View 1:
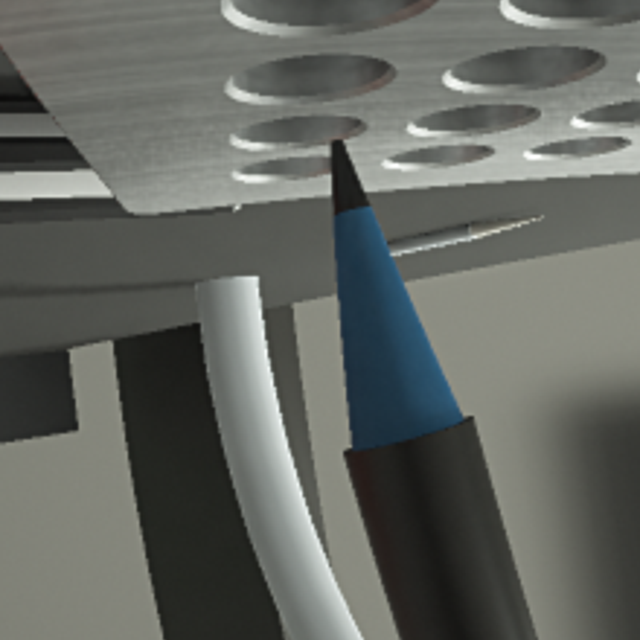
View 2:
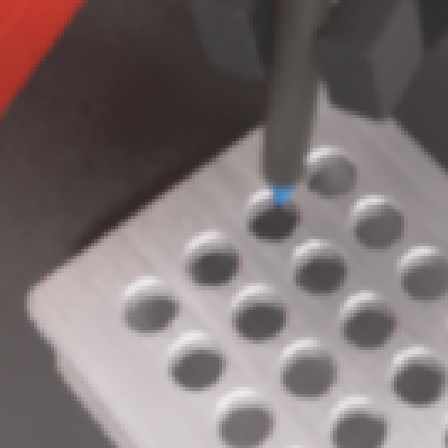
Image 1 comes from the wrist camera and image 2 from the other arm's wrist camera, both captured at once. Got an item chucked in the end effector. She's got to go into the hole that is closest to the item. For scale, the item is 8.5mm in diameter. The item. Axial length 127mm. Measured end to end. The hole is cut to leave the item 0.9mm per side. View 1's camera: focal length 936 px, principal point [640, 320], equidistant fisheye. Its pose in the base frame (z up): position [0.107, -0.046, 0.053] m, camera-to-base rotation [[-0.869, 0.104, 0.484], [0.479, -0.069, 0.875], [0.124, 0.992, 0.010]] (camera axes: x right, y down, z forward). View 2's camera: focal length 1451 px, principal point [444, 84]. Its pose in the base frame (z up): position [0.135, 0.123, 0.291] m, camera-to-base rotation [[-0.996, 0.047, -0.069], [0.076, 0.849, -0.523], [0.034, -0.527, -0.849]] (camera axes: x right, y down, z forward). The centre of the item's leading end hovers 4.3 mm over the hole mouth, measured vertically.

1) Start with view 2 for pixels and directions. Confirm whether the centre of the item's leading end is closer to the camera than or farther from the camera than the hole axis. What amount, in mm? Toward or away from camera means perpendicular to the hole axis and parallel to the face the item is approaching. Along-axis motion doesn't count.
1 mm closer
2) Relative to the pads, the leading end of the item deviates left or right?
left
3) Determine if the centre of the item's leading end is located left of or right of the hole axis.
right
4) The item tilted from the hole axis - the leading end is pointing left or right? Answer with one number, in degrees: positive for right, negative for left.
-6
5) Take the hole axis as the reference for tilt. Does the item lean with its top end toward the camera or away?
toward
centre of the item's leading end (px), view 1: [336, 141]
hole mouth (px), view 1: [311, 81]
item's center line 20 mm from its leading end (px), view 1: [413, 452]
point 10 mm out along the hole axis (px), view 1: [323, 234]
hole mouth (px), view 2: [272, 216]
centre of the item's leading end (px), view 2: [279, 208]
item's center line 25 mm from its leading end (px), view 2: [285, 153]
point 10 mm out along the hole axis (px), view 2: [269, 192]
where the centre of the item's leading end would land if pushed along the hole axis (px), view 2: [280, 218]
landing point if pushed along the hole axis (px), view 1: [331, 76]
